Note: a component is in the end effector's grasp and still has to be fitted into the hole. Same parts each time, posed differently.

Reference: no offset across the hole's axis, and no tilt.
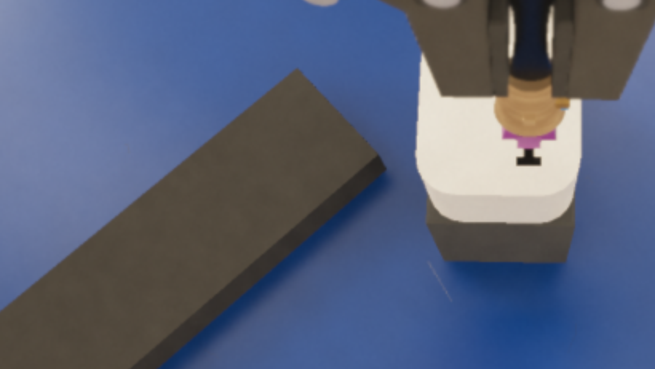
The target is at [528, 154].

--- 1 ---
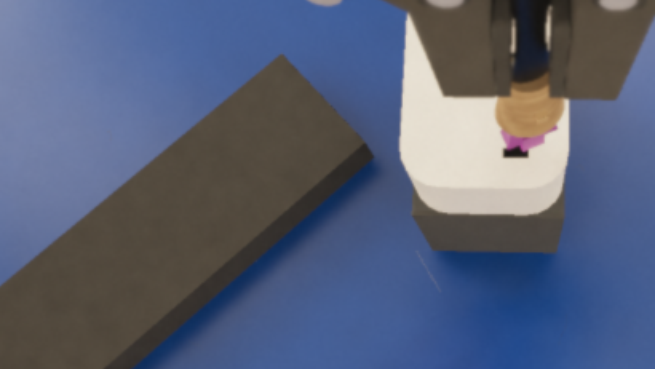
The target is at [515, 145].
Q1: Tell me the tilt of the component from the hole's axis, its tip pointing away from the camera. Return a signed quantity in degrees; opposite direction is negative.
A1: -1
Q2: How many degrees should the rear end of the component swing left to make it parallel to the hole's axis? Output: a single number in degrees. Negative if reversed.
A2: 0
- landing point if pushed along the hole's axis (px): [528, 145]
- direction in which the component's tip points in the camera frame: [0.01, 0.26, 0.97]

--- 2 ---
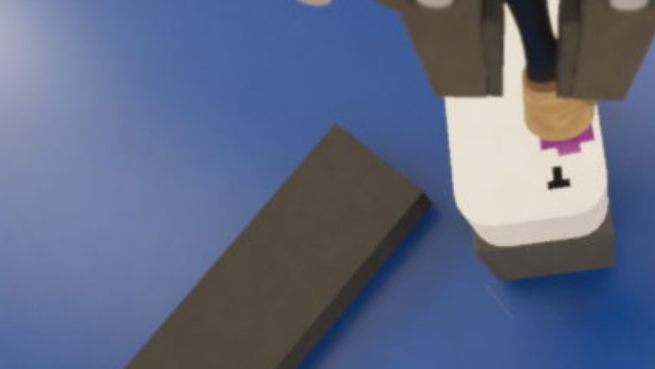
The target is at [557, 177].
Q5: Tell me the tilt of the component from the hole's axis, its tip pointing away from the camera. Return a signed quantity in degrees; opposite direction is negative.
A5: -3
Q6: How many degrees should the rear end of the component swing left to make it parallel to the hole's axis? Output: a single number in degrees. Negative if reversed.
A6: -2
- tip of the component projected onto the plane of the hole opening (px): [574, 175]
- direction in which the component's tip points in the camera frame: [0.16, 0.29, 0.94]

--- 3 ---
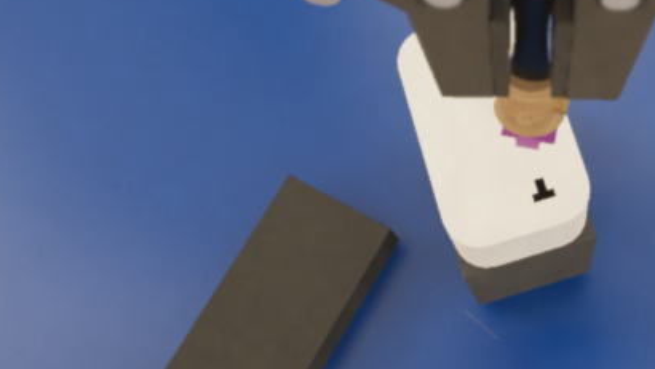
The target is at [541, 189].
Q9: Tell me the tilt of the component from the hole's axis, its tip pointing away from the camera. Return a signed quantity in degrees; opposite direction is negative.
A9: 1
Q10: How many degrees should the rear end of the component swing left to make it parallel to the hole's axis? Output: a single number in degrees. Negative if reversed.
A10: 2
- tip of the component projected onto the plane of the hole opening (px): [532, 177]
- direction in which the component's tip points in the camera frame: [0.01, 0.26, 0.97]

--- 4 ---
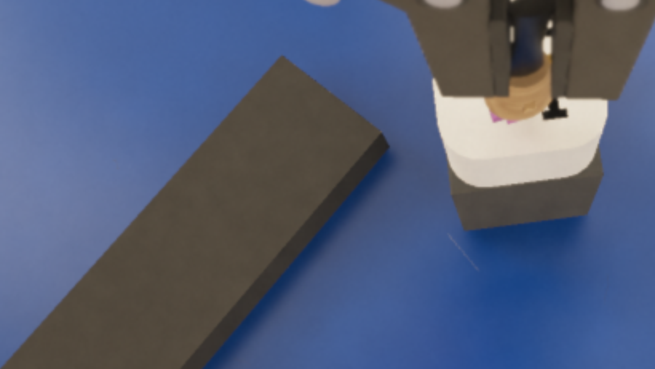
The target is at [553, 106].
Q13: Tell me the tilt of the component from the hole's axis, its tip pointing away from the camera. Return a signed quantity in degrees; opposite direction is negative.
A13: 5
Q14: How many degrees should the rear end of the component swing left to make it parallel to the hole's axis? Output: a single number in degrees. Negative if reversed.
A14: 3
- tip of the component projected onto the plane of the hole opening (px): [515, 114]
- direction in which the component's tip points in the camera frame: [-0.05, 0.12, 0.99]

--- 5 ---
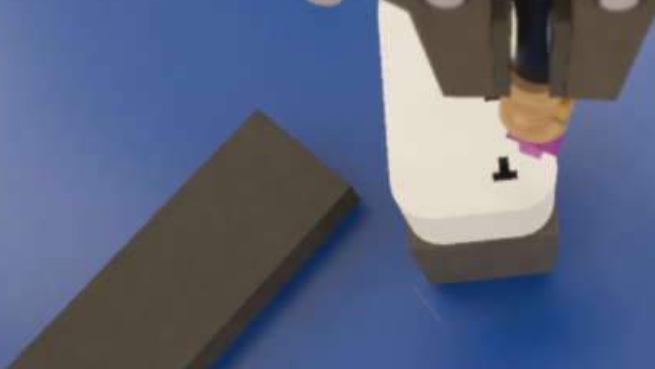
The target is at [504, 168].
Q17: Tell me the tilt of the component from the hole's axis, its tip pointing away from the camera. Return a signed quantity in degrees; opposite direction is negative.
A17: -2
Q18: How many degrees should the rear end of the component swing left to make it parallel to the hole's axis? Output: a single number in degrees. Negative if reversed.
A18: -1
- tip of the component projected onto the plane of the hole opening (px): [533, 159]
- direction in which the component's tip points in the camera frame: [0.02, 0.30, 0.95]
